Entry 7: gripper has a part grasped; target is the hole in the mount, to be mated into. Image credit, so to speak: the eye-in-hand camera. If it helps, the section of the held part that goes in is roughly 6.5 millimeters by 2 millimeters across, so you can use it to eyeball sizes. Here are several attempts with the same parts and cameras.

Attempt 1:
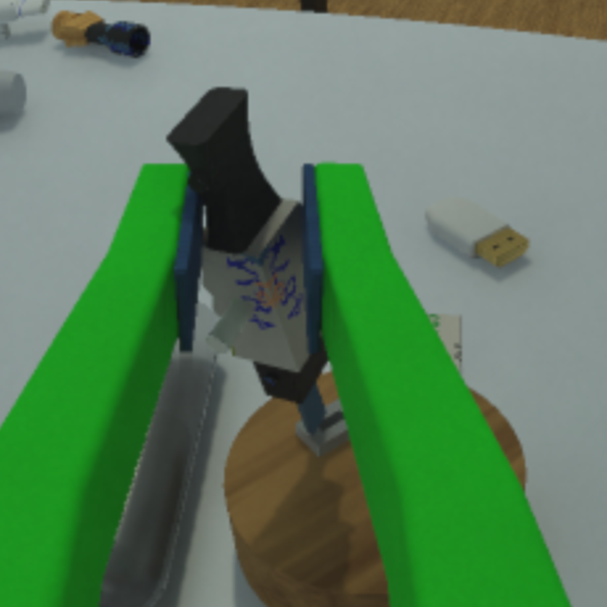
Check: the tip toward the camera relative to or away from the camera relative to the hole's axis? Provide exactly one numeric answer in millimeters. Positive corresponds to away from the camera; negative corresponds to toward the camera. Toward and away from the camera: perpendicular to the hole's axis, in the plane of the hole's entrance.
-1.9
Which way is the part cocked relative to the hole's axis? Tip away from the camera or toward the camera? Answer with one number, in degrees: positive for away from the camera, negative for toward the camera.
4.7
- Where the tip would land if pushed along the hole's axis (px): (316, 428)
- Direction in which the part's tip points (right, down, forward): [0.25, 0.75, 0.61]

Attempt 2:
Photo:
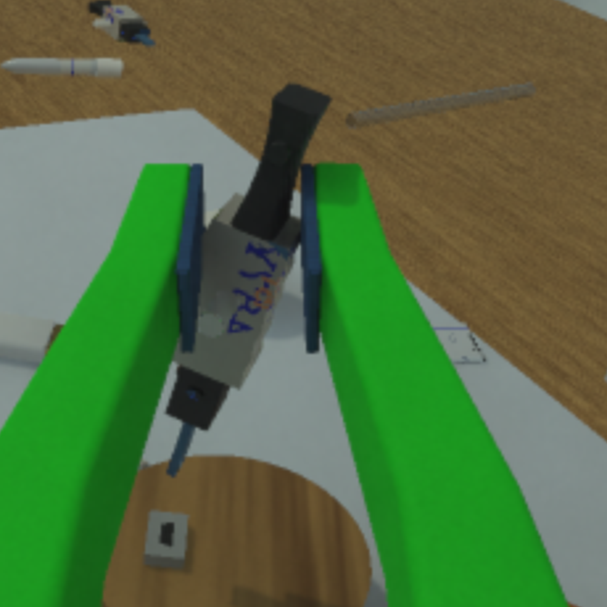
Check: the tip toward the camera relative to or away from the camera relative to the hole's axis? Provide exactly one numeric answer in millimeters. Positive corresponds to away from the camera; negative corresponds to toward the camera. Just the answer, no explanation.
-2.8
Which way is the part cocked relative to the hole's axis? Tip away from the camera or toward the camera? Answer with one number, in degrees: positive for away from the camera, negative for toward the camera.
-3.9
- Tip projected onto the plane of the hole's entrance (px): (166, 543)
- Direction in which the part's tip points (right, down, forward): [-0.31, 0.87, 0.38]
